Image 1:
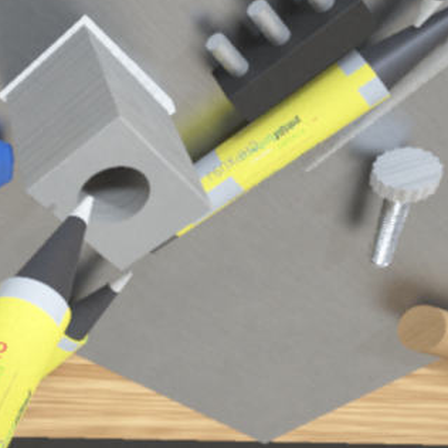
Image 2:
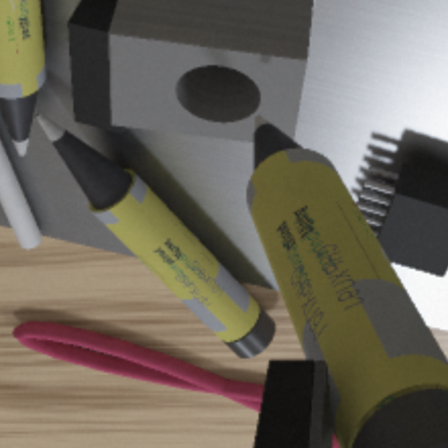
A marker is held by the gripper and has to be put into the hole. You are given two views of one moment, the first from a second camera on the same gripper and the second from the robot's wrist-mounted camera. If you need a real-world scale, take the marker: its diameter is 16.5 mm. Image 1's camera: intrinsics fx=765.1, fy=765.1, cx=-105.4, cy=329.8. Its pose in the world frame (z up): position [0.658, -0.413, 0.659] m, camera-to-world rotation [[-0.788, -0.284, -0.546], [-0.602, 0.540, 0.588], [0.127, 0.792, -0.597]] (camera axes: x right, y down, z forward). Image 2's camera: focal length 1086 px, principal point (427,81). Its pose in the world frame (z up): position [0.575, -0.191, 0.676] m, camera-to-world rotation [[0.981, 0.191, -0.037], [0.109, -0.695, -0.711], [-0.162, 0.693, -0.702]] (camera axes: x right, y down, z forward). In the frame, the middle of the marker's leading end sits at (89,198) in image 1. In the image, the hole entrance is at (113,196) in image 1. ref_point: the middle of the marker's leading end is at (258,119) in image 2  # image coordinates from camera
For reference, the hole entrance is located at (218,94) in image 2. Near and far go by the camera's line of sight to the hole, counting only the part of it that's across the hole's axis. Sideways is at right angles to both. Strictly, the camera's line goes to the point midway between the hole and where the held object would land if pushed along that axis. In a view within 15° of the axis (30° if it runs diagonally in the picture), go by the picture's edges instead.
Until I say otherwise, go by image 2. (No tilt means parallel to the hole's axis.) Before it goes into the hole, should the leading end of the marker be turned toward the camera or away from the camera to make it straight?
toward
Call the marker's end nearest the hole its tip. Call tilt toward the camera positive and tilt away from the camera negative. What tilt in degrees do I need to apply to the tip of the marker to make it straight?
+28.3°
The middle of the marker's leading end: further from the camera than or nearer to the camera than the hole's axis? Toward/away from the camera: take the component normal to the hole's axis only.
nearer
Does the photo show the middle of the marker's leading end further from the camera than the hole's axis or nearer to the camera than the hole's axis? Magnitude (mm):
2.3 mm nearer
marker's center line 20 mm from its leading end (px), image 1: (56,260)
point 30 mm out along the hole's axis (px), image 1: (141,281)
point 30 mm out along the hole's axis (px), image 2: (197,214)
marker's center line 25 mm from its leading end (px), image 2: (284,171)
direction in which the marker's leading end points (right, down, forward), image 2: [-0.32, -0.35, 0.88]
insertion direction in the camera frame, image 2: [0.00, -0.73, 0.69]
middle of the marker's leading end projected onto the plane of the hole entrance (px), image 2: (262,93)
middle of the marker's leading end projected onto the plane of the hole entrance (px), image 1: (84,181)
